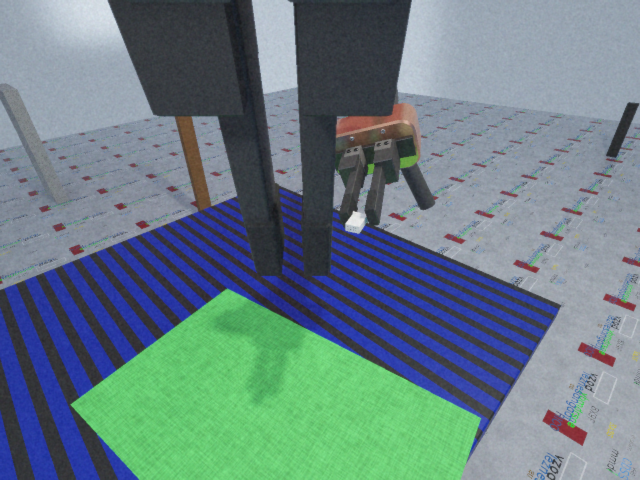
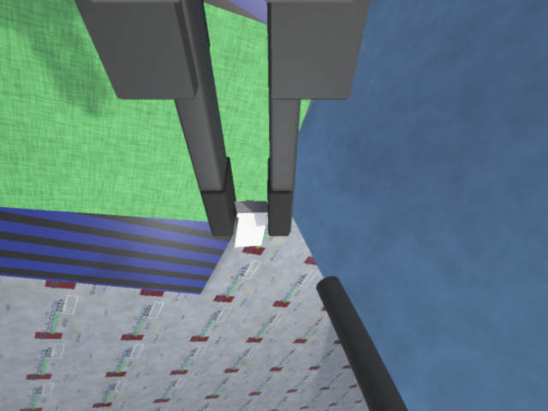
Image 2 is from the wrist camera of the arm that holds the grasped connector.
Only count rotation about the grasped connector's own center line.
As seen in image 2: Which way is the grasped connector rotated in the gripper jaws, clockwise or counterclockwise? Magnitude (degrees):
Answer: 15 degrees counterclockwise
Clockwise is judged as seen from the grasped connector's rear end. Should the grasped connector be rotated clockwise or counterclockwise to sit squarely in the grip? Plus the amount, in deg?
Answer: 15 degrees clockwise
